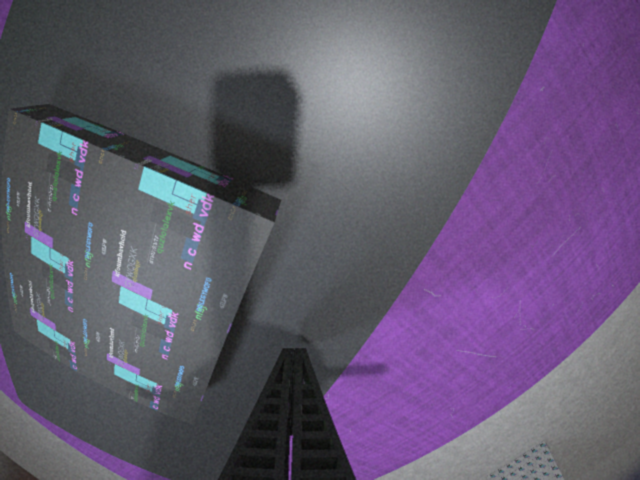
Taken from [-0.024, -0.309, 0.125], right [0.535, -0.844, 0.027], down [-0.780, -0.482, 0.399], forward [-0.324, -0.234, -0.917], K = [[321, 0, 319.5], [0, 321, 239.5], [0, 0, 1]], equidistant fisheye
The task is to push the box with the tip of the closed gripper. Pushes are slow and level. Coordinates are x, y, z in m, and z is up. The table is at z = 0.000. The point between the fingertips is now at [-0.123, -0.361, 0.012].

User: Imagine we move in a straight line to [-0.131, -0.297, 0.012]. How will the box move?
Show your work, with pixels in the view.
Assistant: The push goes from [294, 357] to [169, 309].
In the view, it goes mostly left.
The center of mass is at [106, 281].
The push's line passes through the center of mass.
Pushing left, through the center of mass, slides it with almost no turn.
Answer: It slides along with almost no turn.

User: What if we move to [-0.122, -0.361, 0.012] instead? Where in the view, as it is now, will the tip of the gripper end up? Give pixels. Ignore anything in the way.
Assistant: [296, 356]

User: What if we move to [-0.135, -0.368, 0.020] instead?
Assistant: [295, 388]
